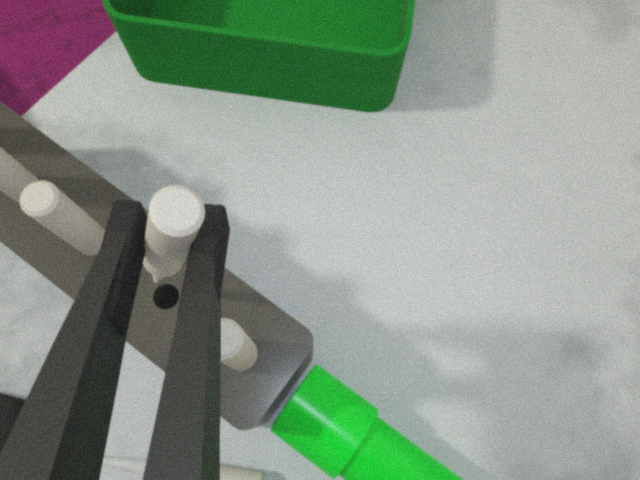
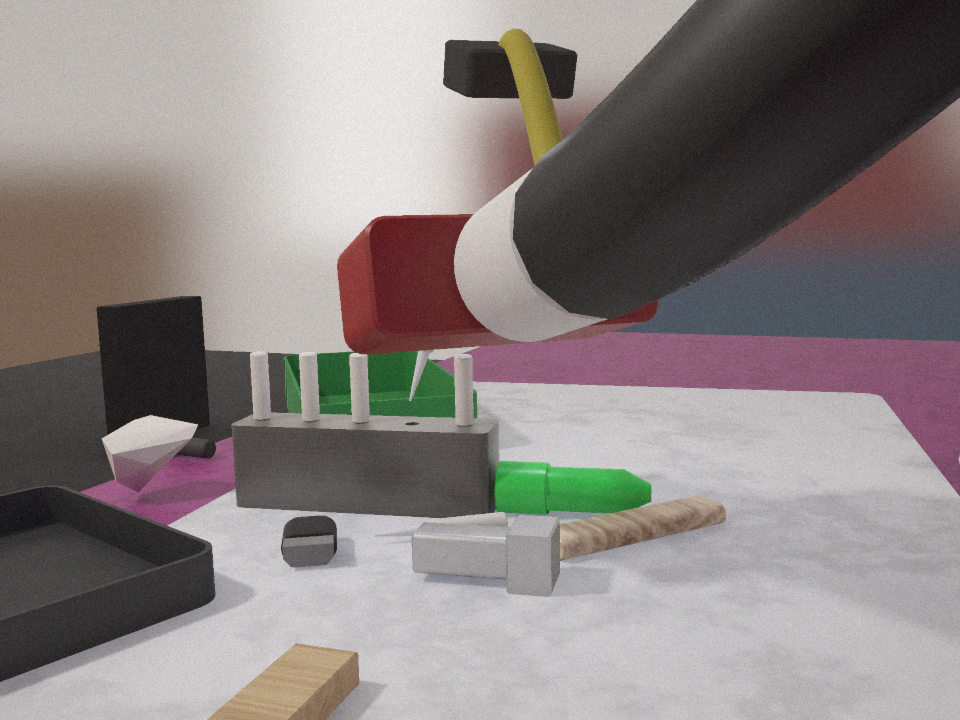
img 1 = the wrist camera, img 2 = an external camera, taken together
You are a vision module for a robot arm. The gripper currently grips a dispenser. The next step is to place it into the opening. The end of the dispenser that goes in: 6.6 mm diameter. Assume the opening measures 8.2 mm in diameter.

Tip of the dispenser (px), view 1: x=156, y=280
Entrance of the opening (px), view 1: x=166, y=296
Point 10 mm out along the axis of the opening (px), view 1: x=157, y=289
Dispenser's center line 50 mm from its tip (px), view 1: x=169, y=235
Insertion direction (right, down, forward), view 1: [-0.02, 0.29, 0.96]
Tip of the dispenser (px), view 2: x=410, y=400
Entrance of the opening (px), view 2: x=412, y=423
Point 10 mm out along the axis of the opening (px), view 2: x=411, y=406
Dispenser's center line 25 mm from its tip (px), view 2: x=422, y=358
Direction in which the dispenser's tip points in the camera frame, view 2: [-0.27, 0.96, 0.04]
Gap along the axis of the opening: 12.7 mm
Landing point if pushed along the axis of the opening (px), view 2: x=411, y=423
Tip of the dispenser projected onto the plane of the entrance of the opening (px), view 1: x=166, y=289

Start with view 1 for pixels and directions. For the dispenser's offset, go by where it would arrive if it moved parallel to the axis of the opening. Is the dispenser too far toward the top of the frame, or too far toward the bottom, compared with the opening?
Too far toward the top

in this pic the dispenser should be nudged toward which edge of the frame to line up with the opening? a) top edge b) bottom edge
b

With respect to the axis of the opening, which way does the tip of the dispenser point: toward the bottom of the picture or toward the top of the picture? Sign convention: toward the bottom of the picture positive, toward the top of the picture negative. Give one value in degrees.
-1

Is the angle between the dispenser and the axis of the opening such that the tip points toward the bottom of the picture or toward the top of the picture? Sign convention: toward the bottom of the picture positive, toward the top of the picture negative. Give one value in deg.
-1

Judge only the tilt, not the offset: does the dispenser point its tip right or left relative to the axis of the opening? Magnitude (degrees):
Left, 18 deg

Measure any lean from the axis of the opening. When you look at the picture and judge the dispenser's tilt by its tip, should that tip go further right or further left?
The tip should go further right.

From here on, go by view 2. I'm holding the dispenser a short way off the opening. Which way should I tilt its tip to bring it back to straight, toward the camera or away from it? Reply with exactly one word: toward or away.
away

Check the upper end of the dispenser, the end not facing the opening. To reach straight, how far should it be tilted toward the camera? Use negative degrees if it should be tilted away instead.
5°
